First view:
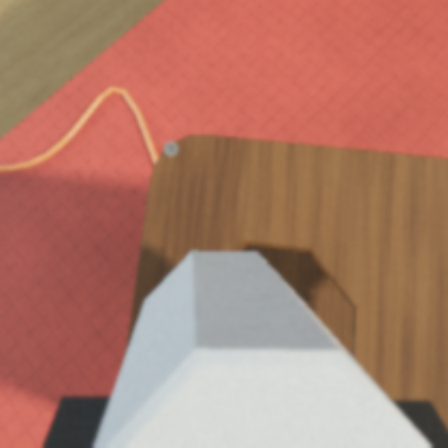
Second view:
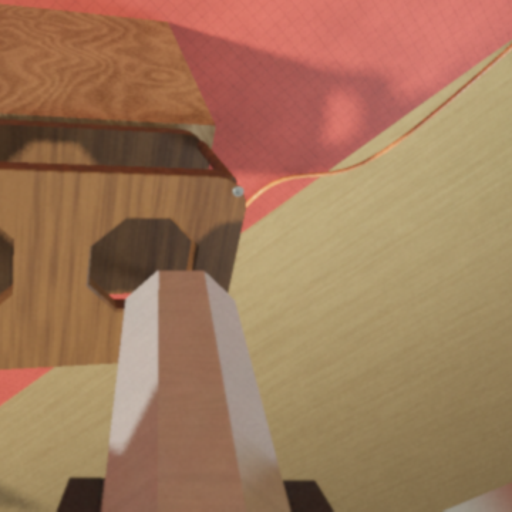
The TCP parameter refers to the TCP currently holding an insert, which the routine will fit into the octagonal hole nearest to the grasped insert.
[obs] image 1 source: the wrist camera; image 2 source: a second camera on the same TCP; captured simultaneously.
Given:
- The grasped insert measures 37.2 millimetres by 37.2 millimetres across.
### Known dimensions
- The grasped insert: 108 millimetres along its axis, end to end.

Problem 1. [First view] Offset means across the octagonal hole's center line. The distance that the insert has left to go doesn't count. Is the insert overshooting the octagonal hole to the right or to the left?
left
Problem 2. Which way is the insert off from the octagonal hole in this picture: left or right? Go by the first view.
left
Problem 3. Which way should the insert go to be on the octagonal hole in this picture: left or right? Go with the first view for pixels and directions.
right
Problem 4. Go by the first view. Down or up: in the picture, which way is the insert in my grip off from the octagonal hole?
up
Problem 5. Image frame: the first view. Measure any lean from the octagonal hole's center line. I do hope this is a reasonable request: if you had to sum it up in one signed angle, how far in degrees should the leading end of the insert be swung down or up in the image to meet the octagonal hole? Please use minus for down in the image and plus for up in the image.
-7°
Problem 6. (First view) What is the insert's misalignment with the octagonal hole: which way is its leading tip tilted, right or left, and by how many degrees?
Left, 12 degrees
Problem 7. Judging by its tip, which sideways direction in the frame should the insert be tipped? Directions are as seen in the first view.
Right
